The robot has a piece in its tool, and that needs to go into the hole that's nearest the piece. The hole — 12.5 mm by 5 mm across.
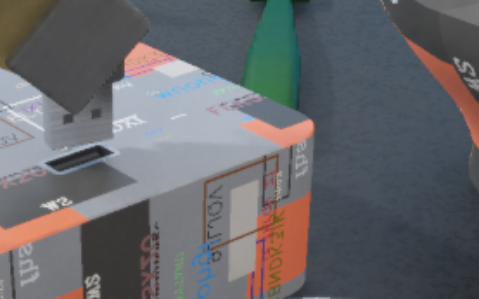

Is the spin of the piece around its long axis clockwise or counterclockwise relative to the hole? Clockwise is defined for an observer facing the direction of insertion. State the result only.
clockwise
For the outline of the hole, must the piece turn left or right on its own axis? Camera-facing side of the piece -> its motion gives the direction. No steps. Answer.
right
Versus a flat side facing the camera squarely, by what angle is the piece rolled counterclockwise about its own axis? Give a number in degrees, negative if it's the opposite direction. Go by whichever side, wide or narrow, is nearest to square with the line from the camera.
19.4
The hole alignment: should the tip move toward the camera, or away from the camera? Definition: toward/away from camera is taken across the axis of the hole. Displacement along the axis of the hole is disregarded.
toward
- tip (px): (79, 140)
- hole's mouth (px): (79, 158)
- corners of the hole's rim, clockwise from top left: (43, 163), (99, 144), (115, 153), (59, 172)
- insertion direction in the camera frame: [0.02, 0.85, 0.52]
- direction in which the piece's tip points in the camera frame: [0.02, 0.85, 0.53]
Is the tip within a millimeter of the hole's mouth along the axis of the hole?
no
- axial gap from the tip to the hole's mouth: 2.7 mm
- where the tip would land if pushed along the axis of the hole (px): (79, 154)
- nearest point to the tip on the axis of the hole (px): (79, 144)
